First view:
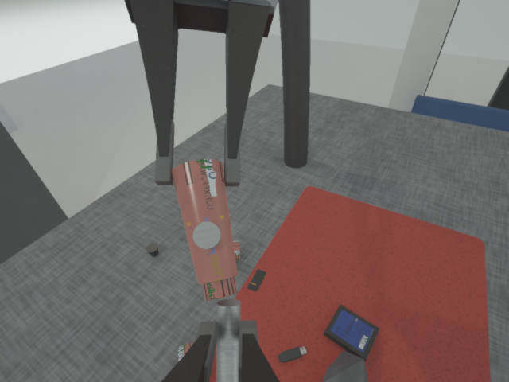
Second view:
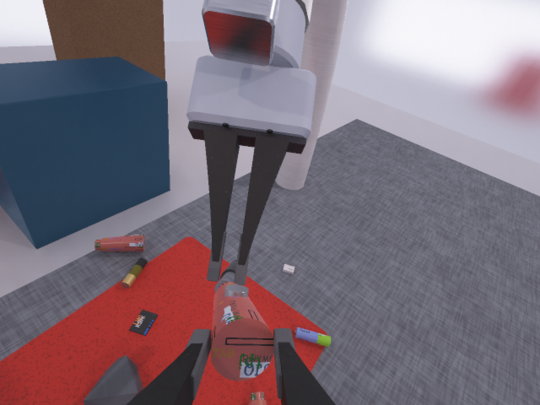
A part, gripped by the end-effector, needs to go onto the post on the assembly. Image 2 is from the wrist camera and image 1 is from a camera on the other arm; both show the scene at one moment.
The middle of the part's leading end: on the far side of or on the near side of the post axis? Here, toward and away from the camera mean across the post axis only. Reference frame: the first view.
far side

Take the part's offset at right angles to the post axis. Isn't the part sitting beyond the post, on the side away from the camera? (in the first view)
Yes

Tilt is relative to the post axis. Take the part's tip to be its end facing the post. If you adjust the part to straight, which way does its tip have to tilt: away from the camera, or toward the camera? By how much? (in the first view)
Away from the camera, 9 degrees

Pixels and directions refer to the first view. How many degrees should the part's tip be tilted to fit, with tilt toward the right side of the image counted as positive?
-11°

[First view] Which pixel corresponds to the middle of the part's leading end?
(221, 295)

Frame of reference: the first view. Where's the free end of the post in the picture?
(228, 302)

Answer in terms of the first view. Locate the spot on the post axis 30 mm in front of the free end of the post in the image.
(228, 244)

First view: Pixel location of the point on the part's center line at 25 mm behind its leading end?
(212, 248)

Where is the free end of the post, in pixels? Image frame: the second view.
(223, 289)

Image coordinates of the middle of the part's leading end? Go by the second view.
(228, 293)

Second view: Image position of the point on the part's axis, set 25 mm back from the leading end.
(232, 308)

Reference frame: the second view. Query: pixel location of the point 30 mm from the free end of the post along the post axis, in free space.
(218, 298)

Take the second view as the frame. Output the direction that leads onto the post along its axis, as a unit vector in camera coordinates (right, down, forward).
[-0.04, 0.11, 0.99]

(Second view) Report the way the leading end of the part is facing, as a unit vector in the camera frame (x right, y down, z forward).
[-0.22, -0.06, 0.97]

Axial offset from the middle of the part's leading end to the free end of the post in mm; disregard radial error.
3.0 mm

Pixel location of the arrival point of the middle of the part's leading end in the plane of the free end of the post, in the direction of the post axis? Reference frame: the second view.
(229, 293)

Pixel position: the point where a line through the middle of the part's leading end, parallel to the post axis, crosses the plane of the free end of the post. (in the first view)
(221, 301)
